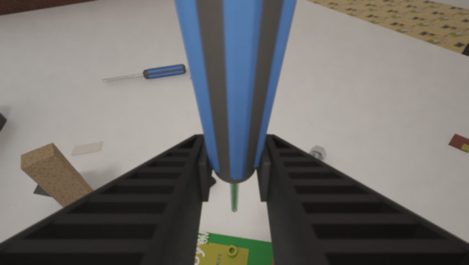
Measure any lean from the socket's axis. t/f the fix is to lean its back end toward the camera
false

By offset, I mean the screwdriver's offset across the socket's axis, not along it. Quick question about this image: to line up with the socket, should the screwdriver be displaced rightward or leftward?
It should be displaced leftward.

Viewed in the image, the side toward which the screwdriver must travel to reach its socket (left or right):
Left

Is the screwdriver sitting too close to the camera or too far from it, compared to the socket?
Too far

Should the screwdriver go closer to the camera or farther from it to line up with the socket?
Closer

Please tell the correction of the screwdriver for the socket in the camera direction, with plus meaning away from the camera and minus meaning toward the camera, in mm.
-4.3 mm
